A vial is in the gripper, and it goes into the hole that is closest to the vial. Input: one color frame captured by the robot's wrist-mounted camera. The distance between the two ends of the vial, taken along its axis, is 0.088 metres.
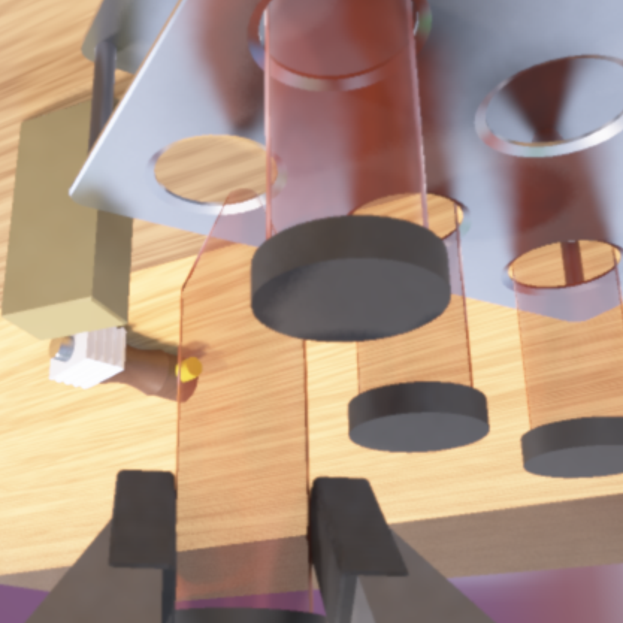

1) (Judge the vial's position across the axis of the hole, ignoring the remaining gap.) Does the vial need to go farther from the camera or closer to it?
Farther from the camera, by 5.4 mm.

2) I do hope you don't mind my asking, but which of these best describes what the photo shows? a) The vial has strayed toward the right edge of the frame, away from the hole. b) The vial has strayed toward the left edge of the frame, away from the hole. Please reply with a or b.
a

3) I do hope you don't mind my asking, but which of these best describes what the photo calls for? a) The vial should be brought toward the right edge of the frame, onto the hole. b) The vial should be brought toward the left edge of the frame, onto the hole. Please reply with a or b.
b

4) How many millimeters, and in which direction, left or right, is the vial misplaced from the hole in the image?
5.6 mm, right
